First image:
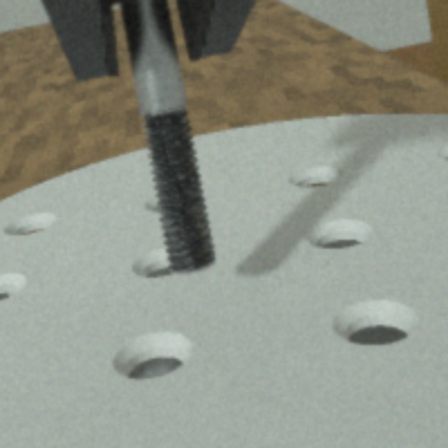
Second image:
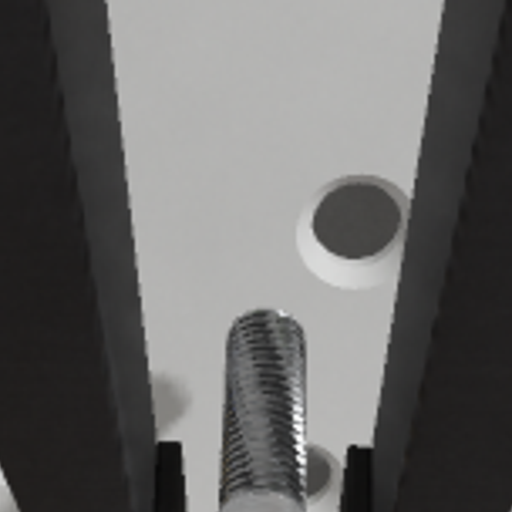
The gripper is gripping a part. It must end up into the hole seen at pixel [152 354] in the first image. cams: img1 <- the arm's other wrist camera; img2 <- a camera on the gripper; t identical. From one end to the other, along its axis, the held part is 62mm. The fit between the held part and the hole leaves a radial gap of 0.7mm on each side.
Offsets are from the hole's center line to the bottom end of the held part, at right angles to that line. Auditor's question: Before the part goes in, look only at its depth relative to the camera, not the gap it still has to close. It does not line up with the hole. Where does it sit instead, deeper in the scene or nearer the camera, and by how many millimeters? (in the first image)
Deeper in the scene, 9 mm

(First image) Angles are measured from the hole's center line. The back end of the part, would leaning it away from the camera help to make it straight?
No

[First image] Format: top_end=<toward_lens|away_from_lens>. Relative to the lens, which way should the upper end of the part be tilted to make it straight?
top_end=toward_lens

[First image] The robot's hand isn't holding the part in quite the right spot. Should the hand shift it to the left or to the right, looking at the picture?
It should shift it to the left.

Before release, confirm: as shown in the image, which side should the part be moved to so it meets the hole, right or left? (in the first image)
Left
